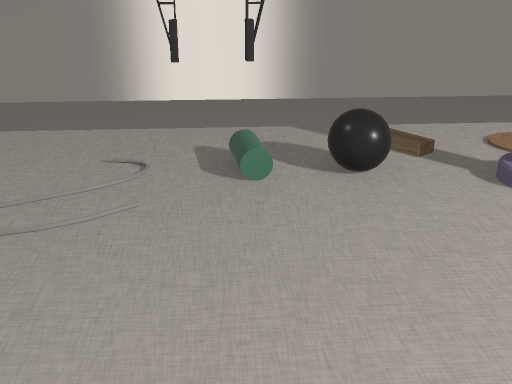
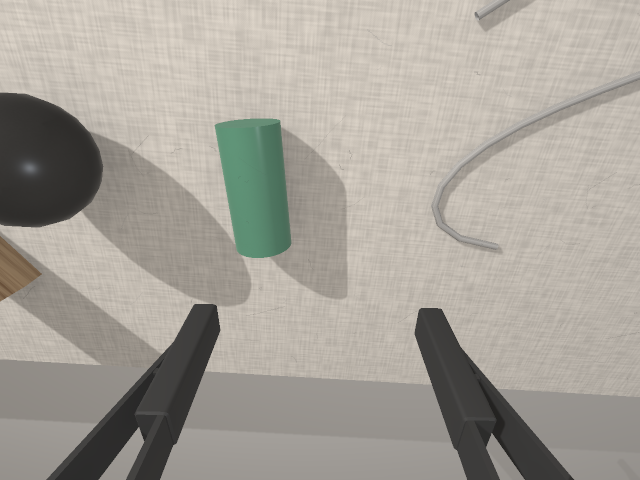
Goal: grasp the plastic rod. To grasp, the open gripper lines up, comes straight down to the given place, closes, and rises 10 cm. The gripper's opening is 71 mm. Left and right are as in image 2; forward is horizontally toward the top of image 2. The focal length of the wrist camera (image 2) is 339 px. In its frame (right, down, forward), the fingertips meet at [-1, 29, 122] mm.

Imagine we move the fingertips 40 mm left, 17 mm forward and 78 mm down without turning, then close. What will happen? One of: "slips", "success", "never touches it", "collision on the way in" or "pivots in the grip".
never touches it

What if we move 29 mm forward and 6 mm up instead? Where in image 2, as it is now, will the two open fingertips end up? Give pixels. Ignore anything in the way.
[201, 256] and [433, 260]

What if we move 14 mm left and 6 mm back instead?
[182, 329] and [375, 333]
